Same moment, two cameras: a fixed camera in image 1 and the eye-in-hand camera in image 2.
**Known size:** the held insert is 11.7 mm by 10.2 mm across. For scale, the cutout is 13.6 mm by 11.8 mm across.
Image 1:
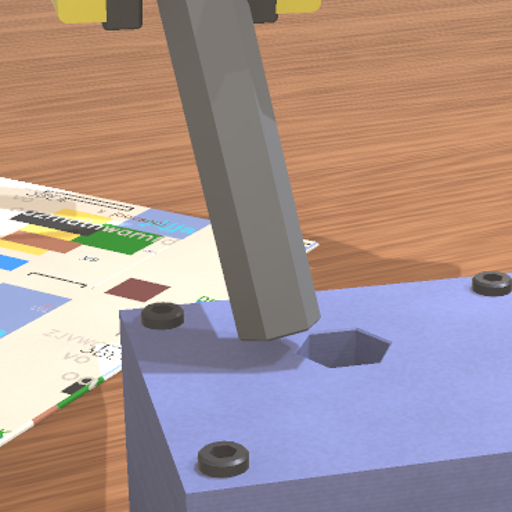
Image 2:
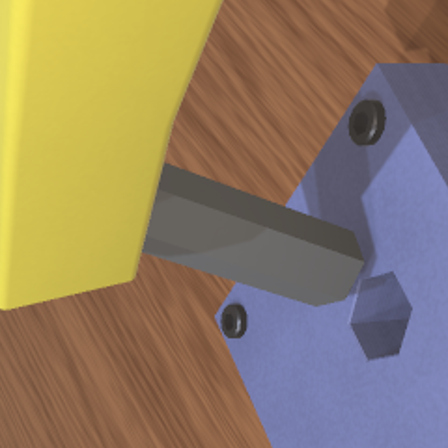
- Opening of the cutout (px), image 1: (343, 347)
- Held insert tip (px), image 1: (280, 330)
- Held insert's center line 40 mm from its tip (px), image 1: (212, 39)
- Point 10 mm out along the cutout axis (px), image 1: (344, 280)
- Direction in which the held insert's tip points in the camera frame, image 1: [0.21, 0.95, 0.22]
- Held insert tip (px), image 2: (336, 270)
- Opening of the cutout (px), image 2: (378, 316)
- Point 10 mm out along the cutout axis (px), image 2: (322, 321)
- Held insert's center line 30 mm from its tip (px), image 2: (176, 216)
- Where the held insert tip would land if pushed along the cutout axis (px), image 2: (355, 269)
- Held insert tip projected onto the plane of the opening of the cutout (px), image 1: (280, 353)
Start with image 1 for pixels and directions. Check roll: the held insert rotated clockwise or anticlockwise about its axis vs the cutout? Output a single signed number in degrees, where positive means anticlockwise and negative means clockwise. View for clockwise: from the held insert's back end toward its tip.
0
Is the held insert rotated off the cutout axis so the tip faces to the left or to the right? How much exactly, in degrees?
Right, 13°
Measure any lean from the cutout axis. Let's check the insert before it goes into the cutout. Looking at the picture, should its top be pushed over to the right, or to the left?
Right
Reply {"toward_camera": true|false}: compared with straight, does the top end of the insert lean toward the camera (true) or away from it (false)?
{"toward_camera": false}
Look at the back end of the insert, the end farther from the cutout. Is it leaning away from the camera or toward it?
Away
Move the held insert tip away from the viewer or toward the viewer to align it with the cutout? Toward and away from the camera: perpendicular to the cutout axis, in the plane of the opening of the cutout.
Away
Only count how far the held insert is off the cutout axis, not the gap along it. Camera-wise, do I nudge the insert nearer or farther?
farther
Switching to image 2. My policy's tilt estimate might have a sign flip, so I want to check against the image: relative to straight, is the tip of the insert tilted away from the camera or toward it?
The tip is tilted away from the camera.
